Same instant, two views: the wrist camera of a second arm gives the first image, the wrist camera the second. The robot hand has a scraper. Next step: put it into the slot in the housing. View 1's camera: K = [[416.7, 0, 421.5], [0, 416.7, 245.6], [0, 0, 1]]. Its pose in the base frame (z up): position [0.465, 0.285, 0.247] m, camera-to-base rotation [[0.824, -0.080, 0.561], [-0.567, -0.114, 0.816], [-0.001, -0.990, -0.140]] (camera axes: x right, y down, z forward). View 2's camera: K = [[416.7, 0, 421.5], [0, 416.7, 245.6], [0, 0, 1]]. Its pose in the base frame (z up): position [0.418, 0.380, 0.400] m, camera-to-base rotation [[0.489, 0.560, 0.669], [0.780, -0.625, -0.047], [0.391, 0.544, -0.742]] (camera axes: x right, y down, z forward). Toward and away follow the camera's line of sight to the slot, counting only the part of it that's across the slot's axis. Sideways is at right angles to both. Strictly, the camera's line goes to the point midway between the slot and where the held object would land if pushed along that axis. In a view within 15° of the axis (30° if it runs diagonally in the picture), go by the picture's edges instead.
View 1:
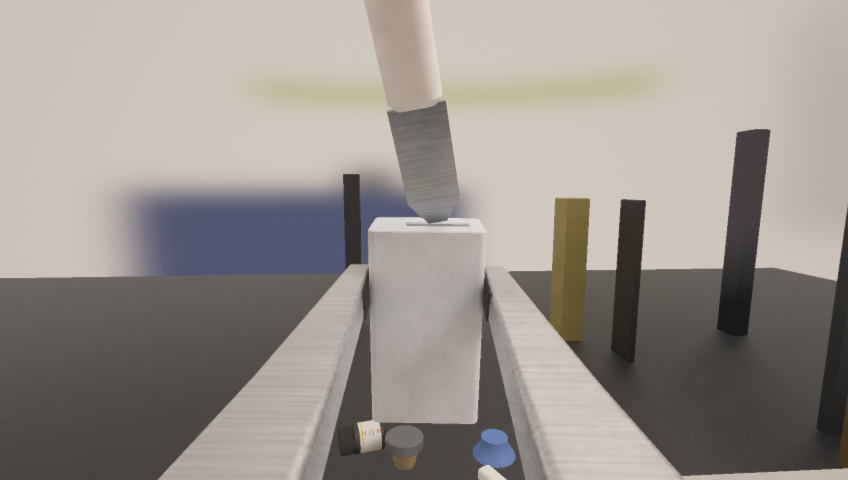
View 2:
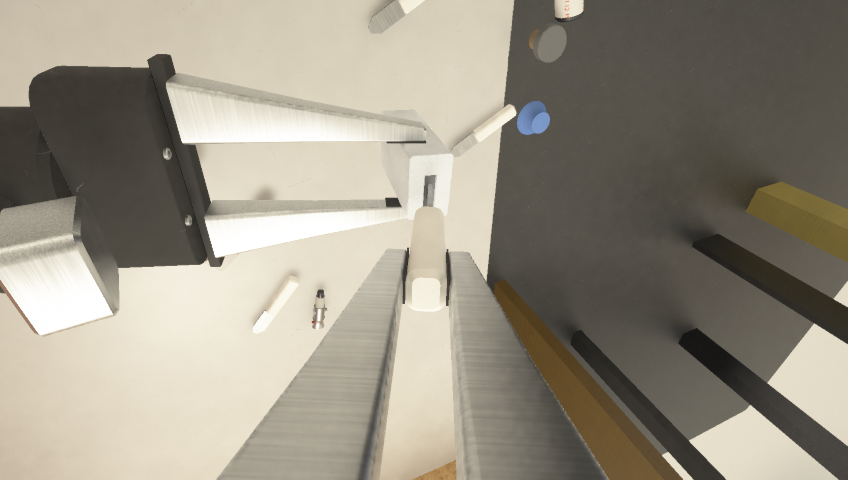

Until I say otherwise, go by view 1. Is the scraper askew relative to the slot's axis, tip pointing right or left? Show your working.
Tip at (437, 221)
50 mm back along its center line: (405, 49)
If it were straight, that would be at (441, 47)
The difference has a component of 33.3 px left
At about 3.76 px/mm, that's 33.3 / 3.76 = 8.9 mm
Its rear end leans asin(8.9 / 50) = 10° that way, so its tip points right
Answer: right

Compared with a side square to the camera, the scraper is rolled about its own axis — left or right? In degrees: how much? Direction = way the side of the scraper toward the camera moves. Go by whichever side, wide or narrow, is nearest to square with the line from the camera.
left, 3 degrees

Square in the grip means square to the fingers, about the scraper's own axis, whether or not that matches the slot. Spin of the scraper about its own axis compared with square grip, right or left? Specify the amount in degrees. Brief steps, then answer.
Across its tip, its midline runs from (428, 223) to (447, 219)
Square in the fingers, that would run from (428, 223) to (447, 219)
So it's rolled about 0°
Answer: 0 degrees

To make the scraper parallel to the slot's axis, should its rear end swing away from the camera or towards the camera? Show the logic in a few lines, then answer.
If it were straight, the scraper would be seen about 79° from end-on
It's seen about 60° from end-on
Its rear end leans 79 - 60 = 19° towards the camera, so its tip points away from the camera
Answer: away

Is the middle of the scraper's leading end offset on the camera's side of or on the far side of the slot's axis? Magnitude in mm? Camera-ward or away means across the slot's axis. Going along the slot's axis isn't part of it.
far side, 0.1 mm

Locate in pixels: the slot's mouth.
(437, 224)

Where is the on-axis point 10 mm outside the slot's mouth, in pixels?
(437, 192)

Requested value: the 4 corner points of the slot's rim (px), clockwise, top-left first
(406, 222), (467, 222), (469, 226), (405, 225)

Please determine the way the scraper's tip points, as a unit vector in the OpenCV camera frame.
[0.18, 0.82, 0.54]

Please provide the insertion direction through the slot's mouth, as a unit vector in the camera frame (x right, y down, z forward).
[-0.01, 0.97, 0.25]

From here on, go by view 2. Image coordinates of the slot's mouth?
(429, 193)

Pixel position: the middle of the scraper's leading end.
(430, 194)

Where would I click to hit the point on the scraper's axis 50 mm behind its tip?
(428, 235)

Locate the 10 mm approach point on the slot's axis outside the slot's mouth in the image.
(435, 203)

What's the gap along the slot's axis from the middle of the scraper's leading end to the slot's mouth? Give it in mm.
0.9 mm

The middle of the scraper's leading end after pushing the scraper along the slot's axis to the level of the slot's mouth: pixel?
(429, 194)

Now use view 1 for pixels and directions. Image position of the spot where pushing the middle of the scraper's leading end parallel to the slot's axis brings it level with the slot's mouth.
(437, 224)

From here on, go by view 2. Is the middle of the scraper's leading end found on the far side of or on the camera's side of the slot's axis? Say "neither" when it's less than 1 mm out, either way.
neither

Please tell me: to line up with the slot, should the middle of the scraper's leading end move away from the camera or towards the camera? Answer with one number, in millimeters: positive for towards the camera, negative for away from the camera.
0.2
